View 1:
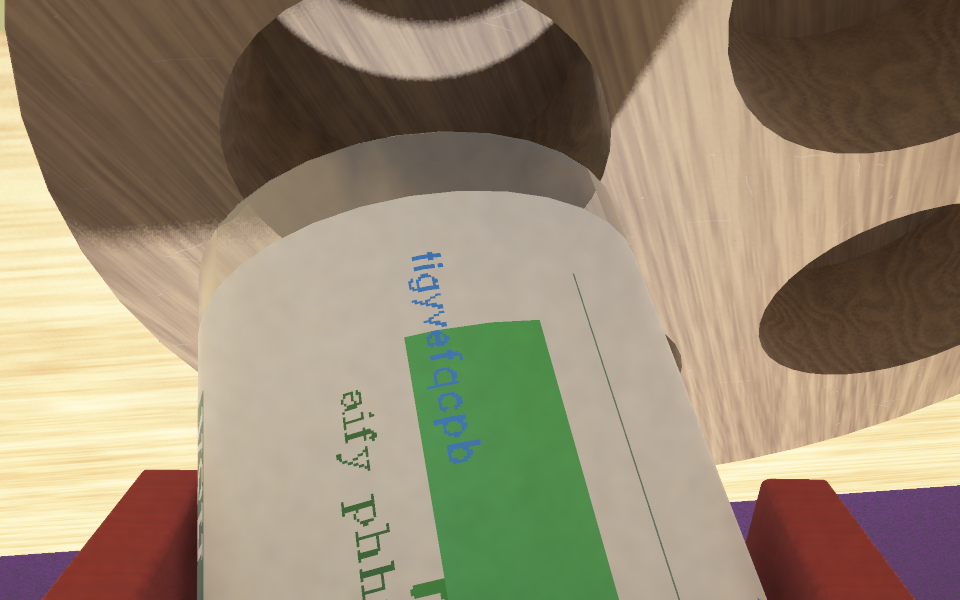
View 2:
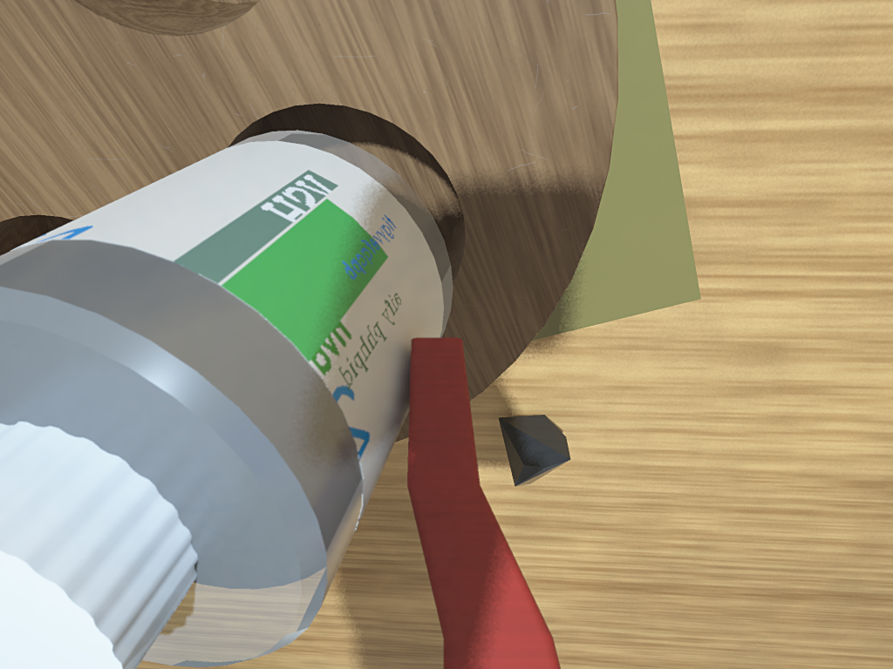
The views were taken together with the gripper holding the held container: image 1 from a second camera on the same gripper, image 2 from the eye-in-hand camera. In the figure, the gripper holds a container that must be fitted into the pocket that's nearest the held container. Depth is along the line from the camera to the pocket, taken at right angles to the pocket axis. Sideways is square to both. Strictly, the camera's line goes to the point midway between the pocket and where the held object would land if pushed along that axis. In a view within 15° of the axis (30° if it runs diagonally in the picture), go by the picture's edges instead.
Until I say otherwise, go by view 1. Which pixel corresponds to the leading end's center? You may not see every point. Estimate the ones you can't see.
[417, 268]
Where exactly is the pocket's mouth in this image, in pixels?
[420, 161]
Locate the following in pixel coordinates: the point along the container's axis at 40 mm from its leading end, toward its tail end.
[476, 578]
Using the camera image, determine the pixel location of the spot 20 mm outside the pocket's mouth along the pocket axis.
[421, 262]
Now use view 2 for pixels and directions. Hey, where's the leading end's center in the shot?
[319, 270]
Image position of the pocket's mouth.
[338, 233]
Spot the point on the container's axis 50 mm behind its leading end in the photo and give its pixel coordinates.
[167, 430]
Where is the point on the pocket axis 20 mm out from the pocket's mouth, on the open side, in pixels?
[316, 281]
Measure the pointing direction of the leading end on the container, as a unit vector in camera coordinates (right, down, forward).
[0.22, -0.50, 0.84]
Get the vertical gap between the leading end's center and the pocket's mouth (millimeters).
19.1 mm
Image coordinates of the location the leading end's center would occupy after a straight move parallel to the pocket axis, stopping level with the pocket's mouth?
[340, 224]
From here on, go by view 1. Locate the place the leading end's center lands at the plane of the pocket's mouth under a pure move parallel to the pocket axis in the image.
[417, 172]
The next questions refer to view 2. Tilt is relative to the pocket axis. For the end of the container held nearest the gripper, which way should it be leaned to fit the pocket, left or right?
right
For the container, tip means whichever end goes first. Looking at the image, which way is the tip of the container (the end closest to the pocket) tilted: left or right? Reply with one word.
right
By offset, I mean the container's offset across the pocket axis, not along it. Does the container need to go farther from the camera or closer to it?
Farther from the camera, by 2.2 mm.
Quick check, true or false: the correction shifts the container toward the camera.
False
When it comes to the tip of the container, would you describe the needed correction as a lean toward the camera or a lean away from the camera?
Toward
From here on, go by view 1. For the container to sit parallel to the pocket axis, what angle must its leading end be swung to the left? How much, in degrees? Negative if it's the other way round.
-8.7
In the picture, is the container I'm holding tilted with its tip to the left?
Yes
